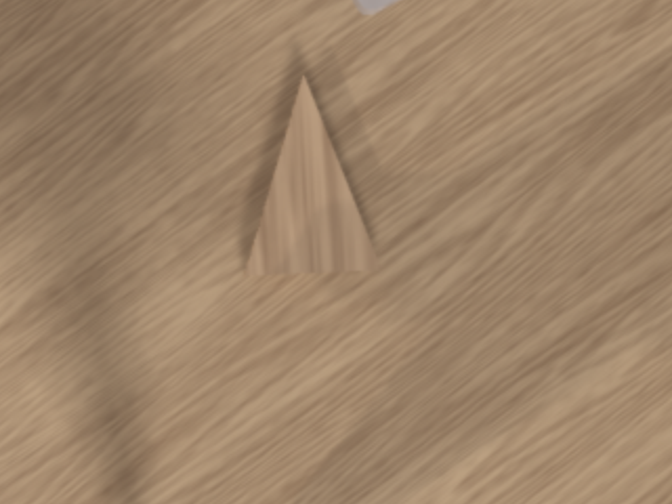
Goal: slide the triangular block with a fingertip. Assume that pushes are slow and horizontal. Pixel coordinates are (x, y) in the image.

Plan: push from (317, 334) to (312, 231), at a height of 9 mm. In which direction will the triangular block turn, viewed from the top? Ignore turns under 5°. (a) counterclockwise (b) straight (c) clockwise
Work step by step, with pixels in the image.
In the image, it goes mostly up.
The center of mass is at (308, 206).
The push's line passes through the center of mass.
Pushing up, through the center of mass, slides it with almost no turn.
Answer: b
